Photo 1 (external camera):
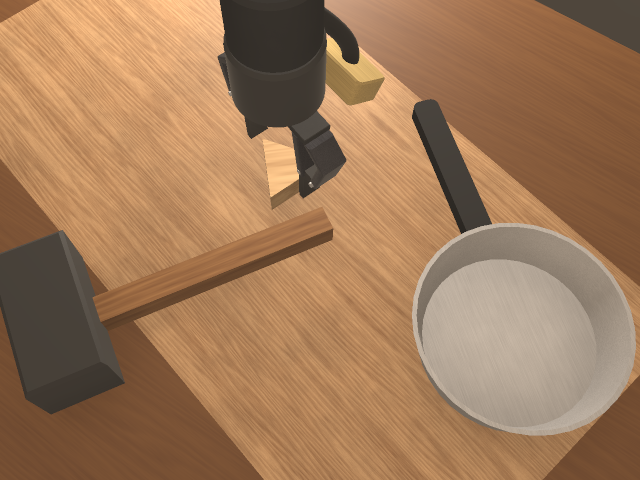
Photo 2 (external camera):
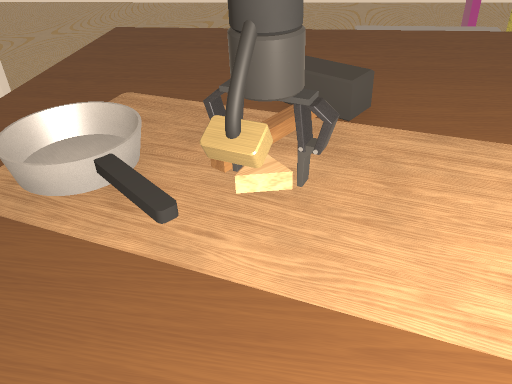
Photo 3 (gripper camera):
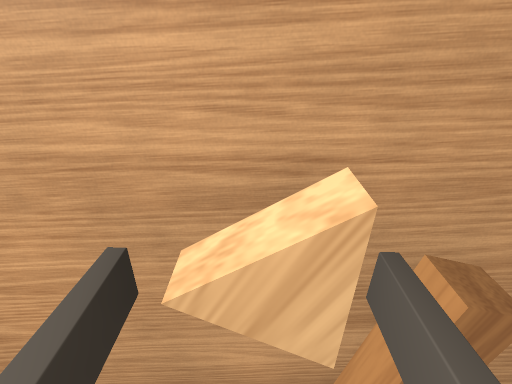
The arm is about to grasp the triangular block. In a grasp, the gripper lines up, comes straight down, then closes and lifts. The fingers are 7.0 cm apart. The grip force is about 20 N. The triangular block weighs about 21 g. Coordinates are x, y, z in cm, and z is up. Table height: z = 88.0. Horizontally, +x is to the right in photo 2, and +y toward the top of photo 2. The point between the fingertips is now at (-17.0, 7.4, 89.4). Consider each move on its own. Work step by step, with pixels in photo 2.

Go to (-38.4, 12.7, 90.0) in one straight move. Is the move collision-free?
Path of the gripper's tip: (270, 174) to (86, 152)
Height above the table: 1.4 cm to 2.0 cm
After 1.0 cm, a finger hits the triangular block at (292, 177).
Answer: No.

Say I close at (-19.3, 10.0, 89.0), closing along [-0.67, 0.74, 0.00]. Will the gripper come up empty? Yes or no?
Open fingertips: (229, 156) and (270, 178)
Their height above the table: 1.0 cm
Way in: a finger hits the triangular block at (279, 167).
Answer: Yes
